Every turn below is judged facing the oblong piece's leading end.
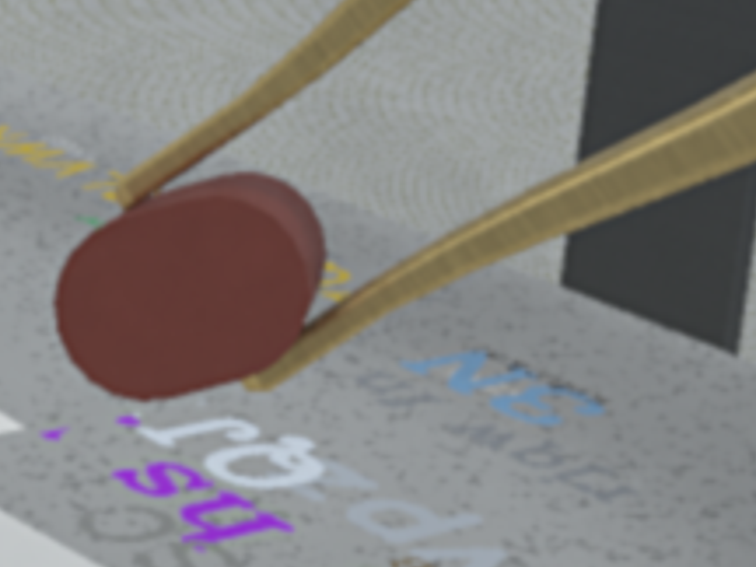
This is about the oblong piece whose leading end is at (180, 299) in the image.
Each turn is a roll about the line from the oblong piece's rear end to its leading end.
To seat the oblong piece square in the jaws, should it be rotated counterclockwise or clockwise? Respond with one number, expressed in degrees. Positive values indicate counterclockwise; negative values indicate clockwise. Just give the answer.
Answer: 18
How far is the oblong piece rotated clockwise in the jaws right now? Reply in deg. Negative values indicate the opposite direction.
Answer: 18
